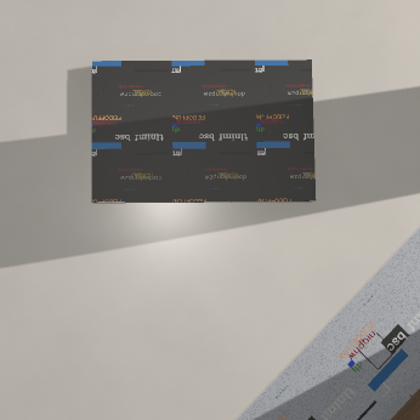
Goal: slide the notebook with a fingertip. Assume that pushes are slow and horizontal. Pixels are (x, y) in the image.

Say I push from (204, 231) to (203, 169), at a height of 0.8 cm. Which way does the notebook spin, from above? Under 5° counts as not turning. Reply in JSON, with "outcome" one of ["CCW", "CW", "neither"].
{"outcome": "neither"}
